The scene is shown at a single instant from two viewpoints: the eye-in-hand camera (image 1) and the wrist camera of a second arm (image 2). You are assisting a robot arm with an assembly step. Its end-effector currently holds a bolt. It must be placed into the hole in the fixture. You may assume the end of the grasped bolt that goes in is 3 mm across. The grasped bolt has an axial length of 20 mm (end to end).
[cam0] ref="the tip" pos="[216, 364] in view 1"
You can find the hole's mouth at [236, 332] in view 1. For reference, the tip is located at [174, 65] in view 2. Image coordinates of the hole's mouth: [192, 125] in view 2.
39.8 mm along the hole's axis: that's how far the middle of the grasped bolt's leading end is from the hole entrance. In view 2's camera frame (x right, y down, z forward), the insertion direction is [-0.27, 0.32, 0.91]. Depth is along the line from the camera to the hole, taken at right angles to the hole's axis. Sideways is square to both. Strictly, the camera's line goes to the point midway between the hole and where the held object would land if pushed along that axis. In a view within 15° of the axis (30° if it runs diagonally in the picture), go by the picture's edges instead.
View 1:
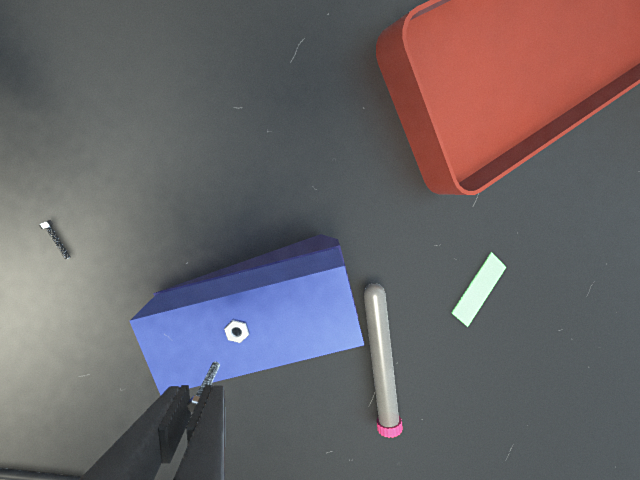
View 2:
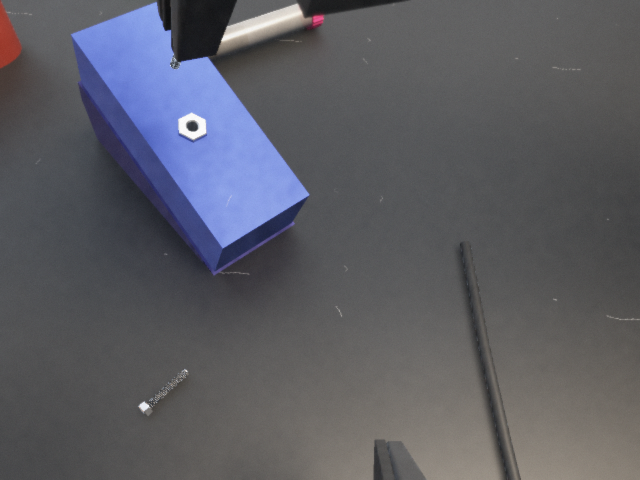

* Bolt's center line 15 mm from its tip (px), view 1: [200, 396]
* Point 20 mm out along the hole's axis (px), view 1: [227, 355]
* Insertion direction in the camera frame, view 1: [-0.03, -0.25, 0.97]
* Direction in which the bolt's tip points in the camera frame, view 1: [0.08, -0.38, 0.92]
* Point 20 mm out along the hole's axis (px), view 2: [195, 96]
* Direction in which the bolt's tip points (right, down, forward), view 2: [-0.43, 0.25, 0.87]
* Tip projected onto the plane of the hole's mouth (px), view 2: [171, 130]
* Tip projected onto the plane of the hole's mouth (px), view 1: [235, 316]
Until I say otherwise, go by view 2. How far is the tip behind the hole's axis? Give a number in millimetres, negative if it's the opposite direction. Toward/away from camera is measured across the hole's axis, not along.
-2.9
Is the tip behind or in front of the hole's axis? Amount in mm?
In front, 2.9 mm
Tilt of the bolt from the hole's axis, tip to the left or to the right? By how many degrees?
Can't tell exactly from this view: somewhere between 39 deg left and 4 deg left. A closer look or another angle would help.
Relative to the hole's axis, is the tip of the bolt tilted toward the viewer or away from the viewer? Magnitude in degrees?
Can't tell exactly from this view: probably between 12 deg toward and 29 deg away. I'd look again from closer, or from another side.
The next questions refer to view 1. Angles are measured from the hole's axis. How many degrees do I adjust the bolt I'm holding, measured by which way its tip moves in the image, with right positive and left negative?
-3°
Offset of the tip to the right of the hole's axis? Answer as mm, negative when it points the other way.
-2.9
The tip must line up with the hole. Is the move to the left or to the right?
Right
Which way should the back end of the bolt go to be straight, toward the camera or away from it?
Toward the camera, by 10°.
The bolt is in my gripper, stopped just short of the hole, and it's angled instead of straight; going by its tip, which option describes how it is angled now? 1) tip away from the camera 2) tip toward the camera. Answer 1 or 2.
2
